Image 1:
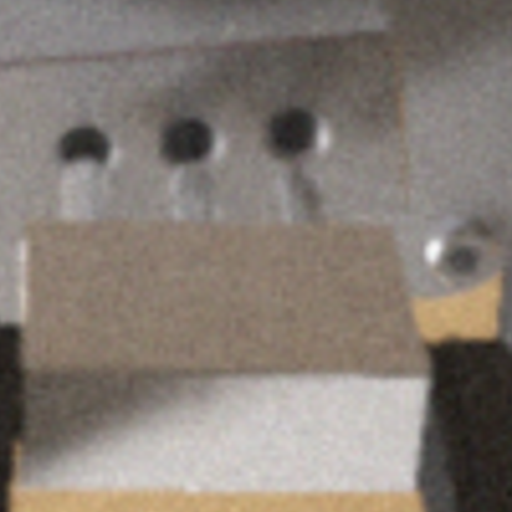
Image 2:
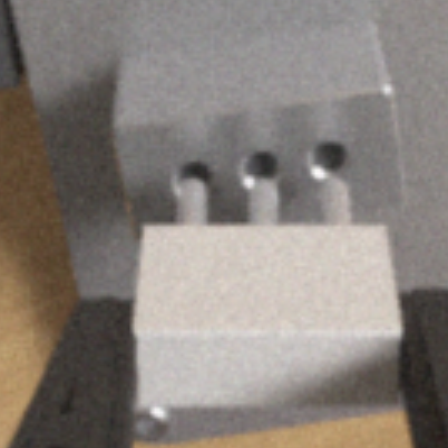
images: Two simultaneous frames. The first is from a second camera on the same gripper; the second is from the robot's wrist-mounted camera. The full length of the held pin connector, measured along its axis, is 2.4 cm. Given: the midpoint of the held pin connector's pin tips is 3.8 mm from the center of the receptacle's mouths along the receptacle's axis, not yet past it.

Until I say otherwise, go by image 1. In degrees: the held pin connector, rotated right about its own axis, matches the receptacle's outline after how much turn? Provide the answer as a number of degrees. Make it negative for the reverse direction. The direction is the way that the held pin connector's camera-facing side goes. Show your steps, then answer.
Across its leading end, its midline runs from [65, 177] to [318, 182]
Matched to the receptacle, that would run from [65, 194] to [319, 166]
So it's rolled about 8° right
=> -8
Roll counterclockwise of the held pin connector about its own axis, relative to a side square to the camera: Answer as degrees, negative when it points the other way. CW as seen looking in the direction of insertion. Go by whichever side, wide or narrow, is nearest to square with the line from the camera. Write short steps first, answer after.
Across its leading end, its midline runs from [65, 177] to [318, 182]
Square to the camera, that would run from [66, 197] to [318, 163]
So it's rolled about 10° clockwise
=> -10
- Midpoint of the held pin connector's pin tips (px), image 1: [192, 180]
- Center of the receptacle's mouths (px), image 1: [190, 144]
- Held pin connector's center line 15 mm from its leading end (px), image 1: [210, 325]
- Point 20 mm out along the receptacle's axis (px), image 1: [203, 342]
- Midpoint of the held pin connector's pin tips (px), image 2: [262, 190]
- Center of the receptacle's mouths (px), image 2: [261, 170]
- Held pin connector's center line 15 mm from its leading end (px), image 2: [265, 294]
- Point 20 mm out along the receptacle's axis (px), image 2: [271, 300]
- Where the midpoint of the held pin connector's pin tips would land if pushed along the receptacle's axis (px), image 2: [261, 168]
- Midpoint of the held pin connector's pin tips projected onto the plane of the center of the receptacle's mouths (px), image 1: [190, 146]
